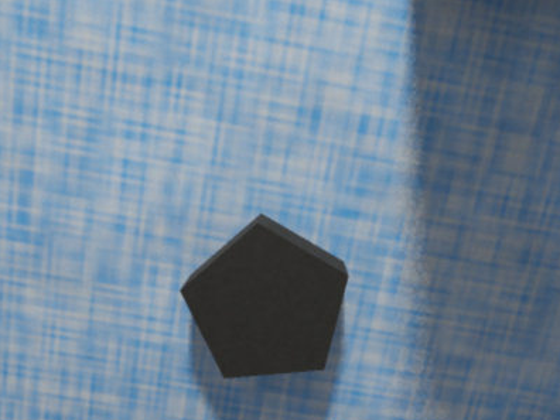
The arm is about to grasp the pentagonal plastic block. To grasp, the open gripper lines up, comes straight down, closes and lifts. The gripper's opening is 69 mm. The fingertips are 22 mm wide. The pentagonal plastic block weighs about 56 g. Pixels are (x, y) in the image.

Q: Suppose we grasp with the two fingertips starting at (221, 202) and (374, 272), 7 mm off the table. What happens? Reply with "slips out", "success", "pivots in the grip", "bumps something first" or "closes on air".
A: success
